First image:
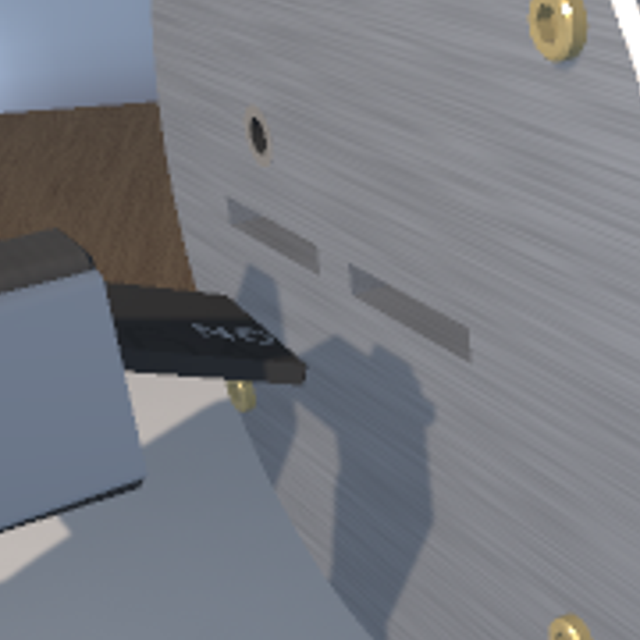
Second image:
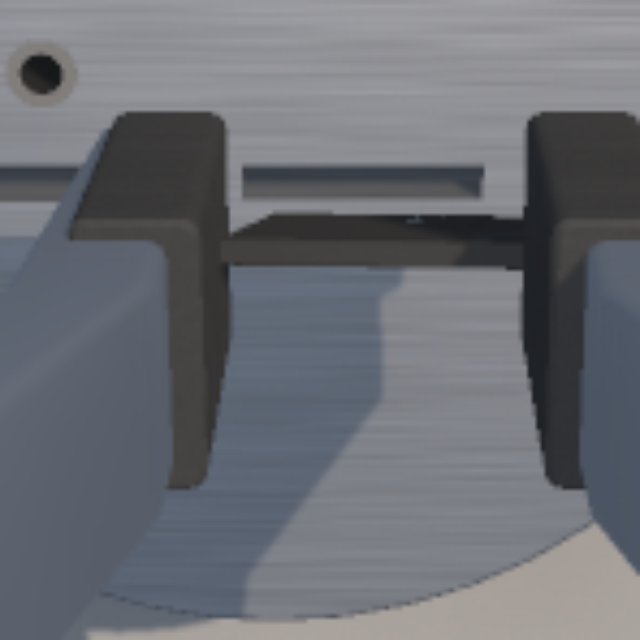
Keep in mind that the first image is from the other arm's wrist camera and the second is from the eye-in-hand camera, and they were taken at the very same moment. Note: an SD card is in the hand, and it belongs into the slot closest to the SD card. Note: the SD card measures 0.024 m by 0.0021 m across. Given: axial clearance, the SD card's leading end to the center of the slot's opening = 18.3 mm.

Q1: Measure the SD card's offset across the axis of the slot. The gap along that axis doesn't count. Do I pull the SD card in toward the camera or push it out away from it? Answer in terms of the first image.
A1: Push it out away from the camera, 3.9 mm.
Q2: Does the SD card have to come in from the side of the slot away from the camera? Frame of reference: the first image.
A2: No
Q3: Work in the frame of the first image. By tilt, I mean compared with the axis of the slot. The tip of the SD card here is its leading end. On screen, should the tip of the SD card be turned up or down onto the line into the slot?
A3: up
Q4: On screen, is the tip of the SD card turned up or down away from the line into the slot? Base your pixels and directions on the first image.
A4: down
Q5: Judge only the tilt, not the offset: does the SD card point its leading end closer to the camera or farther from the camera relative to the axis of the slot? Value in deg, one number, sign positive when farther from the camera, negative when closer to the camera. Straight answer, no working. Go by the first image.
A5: 1
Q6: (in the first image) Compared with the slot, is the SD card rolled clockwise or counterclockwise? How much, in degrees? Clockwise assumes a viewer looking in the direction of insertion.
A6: 1° counterclockwise
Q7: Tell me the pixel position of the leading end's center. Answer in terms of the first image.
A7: x=264, y=337
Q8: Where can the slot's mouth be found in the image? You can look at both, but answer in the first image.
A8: x=406, y=310
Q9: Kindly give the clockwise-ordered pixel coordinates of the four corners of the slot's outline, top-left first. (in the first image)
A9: x=348, y=262, x=469, y=328, x=471, y=364, x=351, y=295
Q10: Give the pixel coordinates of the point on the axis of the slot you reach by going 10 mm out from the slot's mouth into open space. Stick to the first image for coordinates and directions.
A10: x=325, y=333
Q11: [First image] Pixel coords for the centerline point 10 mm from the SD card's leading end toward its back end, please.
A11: x=167, y=328
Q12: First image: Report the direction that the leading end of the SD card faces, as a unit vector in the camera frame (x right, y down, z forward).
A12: [0.86, 0.00, 0.51]
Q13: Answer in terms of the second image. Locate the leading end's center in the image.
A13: x=398, y=225
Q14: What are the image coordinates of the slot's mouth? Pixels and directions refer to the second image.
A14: x=362, y=183
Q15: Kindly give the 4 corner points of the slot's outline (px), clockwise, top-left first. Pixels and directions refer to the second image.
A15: x=241, y=166, x=483, y=165, x=482, y=200, x=241, y=200
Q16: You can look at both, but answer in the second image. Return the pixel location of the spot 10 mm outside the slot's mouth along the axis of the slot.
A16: x=364, y=218
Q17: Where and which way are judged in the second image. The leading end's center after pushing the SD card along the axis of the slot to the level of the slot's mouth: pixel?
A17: x=391, y=160
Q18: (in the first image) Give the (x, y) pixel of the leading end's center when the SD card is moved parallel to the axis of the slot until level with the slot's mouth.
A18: x=419, y=295
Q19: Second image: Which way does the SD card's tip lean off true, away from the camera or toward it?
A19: Away
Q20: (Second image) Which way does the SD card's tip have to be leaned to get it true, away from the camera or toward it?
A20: Toward
